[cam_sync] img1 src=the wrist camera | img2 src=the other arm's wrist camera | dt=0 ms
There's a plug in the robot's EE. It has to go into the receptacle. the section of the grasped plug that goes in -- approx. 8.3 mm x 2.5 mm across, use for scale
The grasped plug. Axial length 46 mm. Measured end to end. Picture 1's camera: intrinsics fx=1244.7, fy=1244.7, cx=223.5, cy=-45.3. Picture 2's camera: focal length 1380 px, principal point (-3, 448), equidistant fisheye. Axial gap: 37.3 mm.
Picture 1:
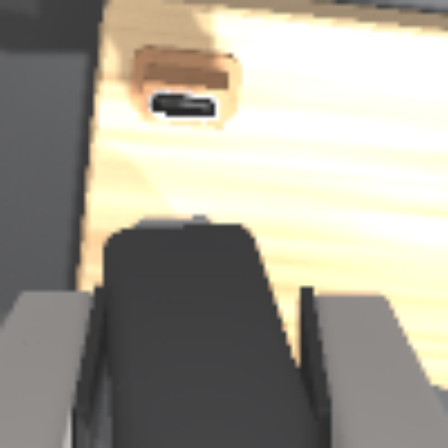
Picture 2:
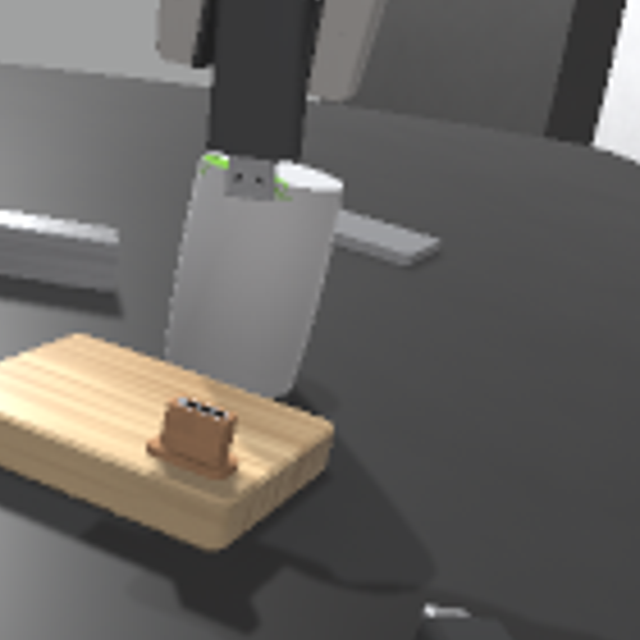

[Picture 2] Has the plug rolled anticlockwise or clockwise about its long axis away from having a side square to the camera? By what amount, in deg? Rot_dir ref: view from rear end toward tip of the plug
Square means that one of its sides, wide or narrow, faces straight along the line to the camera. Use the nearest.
Can't tell exactly from this view: somewhere between 51° clockwise and 9° clockwise. A closer look or another angle would help.
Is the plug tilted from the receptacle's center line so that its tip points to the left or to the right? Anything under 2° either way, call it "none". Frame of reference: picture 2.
Right
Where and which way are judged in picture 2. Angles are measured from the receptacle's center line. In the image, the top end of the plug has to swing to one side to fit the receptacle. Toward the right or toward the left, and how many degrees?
Toward the right, 6°
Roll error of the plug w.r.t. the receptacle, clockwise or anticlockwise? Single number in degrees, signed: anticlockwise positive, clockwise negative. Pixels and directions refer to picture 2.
+5
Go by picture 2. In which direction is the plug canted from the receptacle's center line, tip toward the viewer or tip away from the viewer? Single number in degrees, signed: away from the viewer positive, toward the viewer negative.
-1
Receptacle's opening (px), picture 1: (183, 106)
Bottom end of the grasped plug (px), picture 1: (173, 226)
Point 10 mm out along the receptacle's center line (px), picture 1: (182, 134)
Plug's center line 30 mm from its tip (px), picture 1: (204, 390)
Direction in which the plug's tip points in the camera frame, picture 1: [-0.12, -0.23, 0.97]
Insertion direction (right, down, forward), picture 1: [-0.01, -0.23, 0.97]
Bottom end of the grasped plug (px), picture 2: (249, 198)
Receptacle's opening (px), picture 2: (203, 408)
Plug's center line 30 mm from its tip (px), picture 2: (265, 14)
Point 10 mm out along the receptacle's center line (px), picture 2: (215, 353)
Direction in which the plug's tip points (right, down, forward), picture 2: [-0.05, 0.94, 0.35]
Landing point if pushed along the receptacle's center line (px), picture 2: (203, 409)
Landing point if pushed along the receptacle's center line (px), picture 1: (182, 101)
